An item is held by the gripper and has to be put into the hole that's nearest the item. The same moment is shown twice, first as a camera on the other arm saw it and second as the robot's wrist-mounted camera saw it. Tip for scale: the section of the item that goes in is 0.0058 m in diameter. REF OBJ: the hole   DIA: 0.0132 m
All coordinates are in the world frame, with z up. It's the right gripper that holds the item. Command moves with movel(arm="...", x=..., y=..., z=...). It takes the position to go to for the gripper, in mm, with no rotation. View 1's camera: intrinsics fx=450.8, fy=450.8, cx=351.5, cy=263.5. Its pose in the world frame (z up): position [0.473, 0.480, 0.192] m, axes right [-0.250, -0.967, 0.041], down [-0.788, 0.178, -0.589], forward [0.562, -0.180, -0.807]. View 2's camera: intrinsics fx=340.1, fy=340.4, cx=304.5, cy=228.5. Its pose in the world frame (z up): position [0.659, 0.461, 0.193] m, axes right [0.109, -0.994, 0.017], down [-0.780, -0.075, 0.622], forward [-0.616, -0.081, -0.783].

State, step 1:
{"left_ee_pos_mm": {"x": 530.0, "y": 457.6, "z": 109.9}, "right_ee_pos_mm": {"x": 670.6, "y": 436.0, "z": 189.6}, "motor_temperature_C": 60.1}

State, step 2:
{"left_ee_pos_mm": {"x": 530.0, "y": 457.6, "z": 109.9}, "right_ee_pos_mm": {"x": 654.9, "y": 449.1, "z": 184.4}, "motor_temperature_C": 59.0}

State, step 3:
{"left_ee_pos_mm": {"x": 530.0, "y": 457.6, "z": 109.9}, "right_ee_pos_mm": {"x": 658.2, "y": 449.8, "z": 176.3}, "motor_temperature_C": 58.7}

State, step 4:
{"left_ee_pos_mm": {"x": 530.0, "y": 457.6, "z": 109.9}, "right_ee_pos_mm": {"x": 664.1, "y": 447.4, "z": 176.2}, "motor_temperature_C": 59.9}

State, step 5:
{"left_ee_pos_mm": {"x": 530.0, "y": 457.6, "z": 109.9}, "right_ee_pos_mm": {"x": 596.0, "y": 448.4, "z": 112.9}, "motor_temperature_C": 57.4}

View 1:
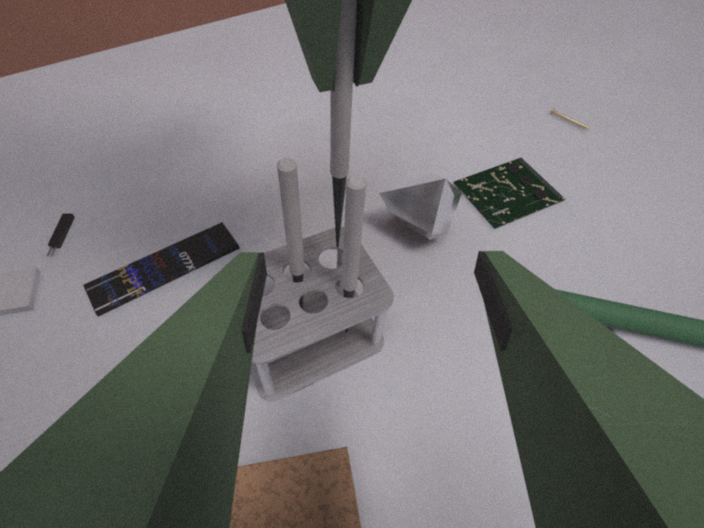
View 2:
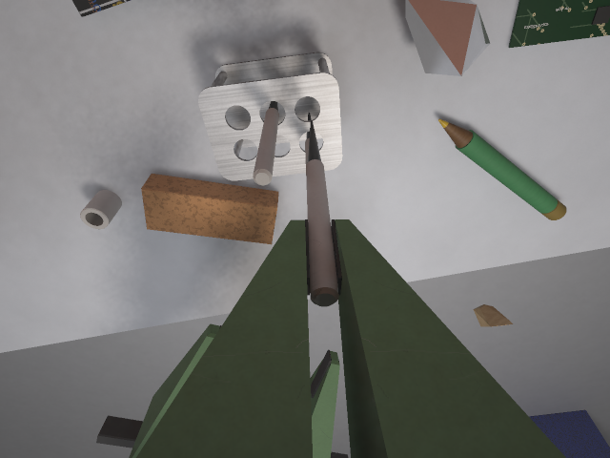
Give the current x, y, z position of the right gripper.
{"x": 596.0, "y": 448.4, "z": 112.9}

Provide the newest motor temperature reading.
57.4 C

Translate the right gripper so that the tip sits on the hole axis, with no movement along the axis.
movel(arm="right", x=598.1, y=450.4, z=112.9)

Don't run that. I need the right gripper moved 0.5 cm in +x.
movel(arm="right", x=601.0, y=448.4, z=112.9)
